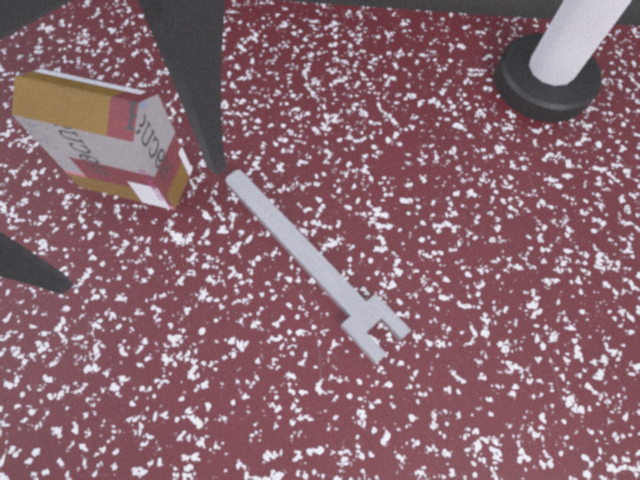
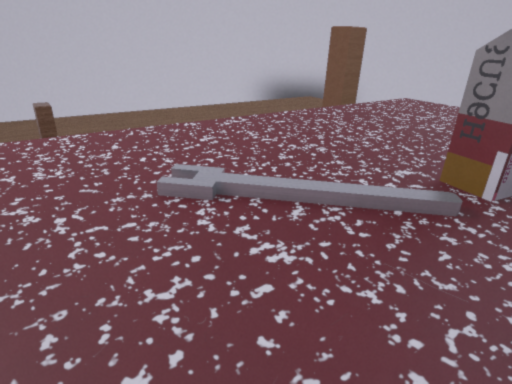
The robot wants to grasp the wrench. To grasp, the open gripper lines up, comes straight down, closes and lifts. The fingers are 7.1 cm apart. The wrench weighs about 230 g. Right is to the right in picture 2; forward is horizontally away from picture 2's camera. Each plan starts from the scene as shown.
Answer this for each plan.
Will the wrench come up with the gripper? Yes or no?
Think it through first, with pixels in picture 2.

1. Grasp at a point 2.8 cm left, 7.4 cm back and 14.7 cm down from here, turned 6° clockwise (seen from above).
Open fingertips: (289, 213) and (299, 169)
Their height above the table: 0.6 cm
Way in: clear.
The fingers overlap it by 0.3 cm from their tips.
Width at the pads: 1.5 cm
Once gripped, the pads press on it head-on.
Weight: about 230 g
Center of mass: (292, 189), 0.2 cm horizontally from the middle of where it's gripped
The pads can hold that.
Answer: Yes

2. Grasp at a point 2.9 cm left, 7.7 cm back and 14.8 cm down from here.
Open fingertips: (294, 217) and (293, 171)
Their height above the table: 0.5 cm
Way in: clear.
The fingers overlap it by 0.4 cm from their tips.
Width at the pads: 1.5 cm
Once gripped, the pads press on it head-on.
Weight: about 230 g
Center of mass: (292, 189), 0.1 cm horizontally from the middle of where it's gripped
The pads can hold that.
Answer: Yes

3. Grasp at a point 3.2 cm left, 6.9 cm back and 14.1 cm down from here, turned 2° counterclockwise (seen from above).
Open fingertips: (290, 200) and (287, 159)
Their height above the table: 1.2 cm
Way in: clear.
Between the pads: nothing. They close 0.2 cm short of it.
Answer: No

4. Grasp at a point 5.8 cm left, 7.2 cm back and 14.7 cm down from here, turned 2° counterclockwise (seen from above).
Open fingertips: (242, 210) and (251, 166)
Their height above the table: 0.6 cm
Way in: clear.
The fingers overlap it by 0.3 cm from their tips.
Width at the pads: 1.5 cm
Once gripped, the pads press on it head-on.
Weight: about 230 g
Center of mass: (292, 189), 2.9 cm horizontally from the middle of where it's gripped
The pads can hold that.
Answer: Yes

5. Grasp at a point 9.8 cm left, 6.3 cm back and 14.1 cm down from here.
Open fingertips: (171, 190) and (201, 152)
Their height above the table: 1.2 cm
Way in: clear.
Between the pads: nothing. They close 0.3 cm short of it.
Answer: No
